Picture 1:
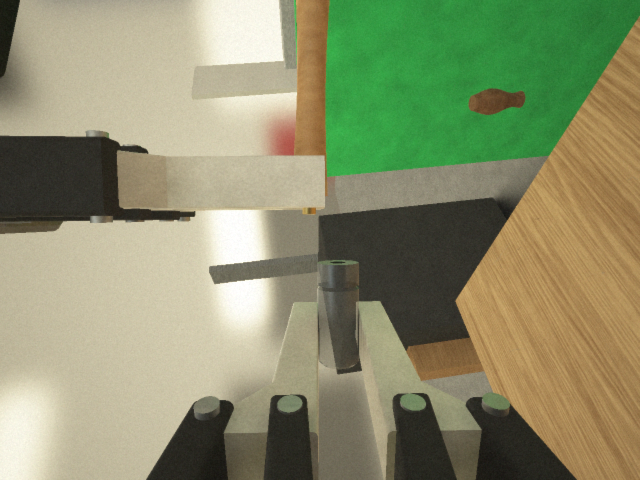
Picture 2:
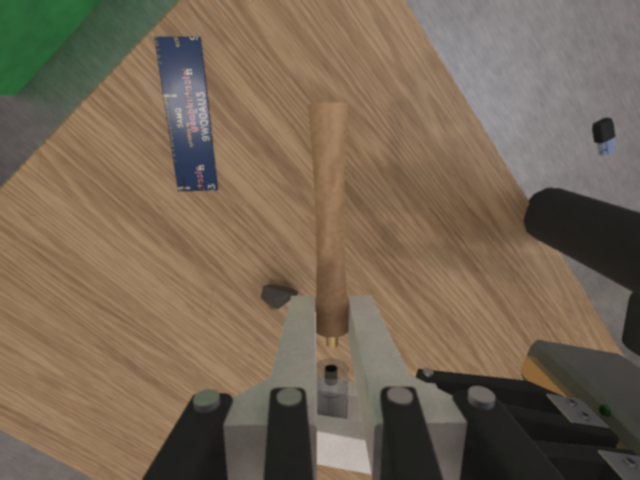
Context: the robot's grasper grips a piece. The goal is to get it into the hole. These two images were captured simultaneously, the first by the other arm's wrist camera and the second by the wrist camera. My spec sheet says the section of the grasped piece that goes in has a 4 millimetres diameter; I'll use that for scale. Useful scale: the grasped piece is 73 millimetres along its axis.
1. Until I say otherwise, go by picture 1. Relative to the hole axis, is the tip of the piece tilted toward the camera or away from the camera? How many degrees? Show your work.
Tip at (309, 214)
50 mm back along its center line: (312, 43)
If it were straight, that would be at (306, 41)
The difference has a component of 2.1 px away from the camera
At about 1.68 px/mm, that's 2.1 / 1.68 = 1.2 mm
Its back end leans asin(1.2 / 50) = 1° that way, so its tip points toward the camera
=> 1 deg toward
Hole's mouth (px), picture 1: (337, 262)
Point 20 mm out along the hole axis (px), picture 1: (337, 195)
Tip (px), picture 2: (332, 345)
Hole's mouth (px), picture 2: (331, 368)
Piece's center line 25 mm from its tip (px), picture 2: (330, 271)
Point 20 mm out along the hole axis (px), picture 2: (331, 317)
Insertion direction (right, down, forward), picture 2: [0.00, 0.96, 0.27]
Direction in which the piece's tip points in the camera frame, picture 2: [0.03, 0.97, 0.24]
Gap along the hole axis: 14.5 mm
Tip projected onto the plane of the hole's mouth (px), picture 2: (331, 383)
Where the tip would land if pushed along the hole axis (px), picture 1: (309, 262)
